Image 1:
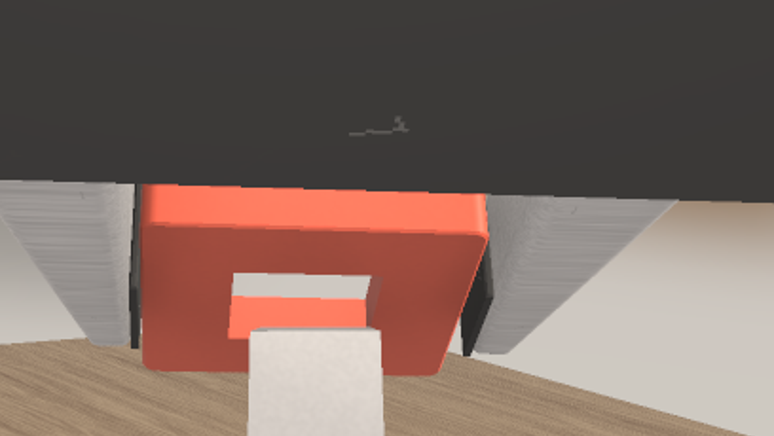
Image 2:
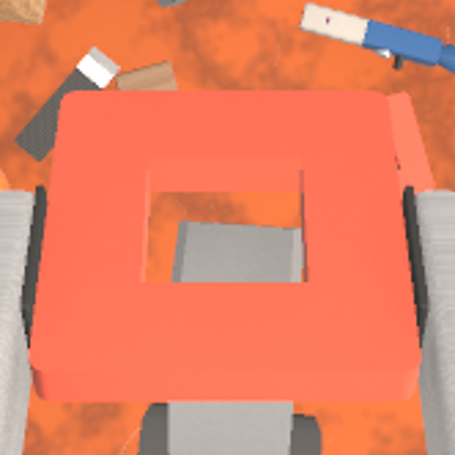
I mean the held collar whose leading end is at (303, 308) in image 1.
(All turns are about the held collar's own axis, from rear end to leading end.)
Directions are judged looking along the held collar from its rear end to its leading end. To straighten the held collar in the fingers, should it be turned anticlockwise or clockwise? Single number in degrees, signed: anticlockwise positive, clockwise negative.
0
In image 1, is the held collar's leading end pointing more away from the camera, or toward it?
toward
